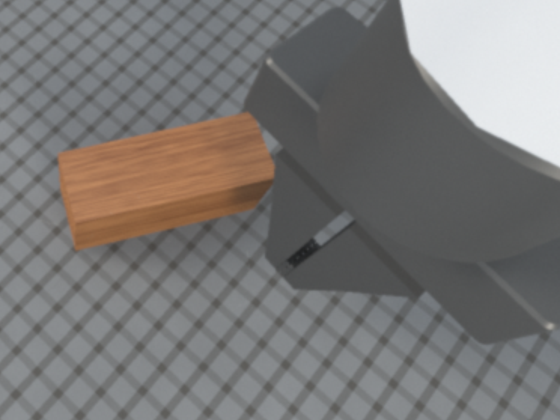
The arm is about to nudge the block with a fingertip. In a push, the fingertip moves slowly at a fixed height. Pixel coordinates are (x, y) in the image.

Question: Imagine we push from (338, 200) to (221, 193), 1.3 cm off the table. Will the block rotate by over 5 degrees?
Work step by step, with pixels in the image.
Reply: In the image, it goes mostly left.
The center of mass is at (161, 182). Projected to the push's height, it's at (159, 189).
The push's line passes through the center of mass.
Pushing left, through the center of mass, slides it with almost no turn.
Answer: No.
